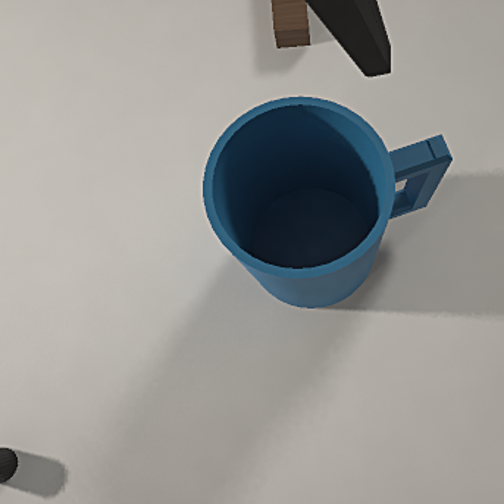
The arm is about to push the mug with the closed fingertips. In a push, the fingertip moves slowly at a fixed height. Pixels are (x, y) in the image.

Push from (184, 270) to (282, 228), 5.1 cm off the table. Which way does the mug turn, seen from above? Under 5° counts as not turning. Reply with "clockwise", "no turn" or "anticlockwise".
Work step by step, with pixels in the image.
In the image, it goes mostly right.
The center of mass is at (319, 219). Projected to the push's height, it's at (319, 213).
The push's line passes through the center of mass.
Pushing right, through the center of mass, slides it with almost no turn.
Answer: no turn
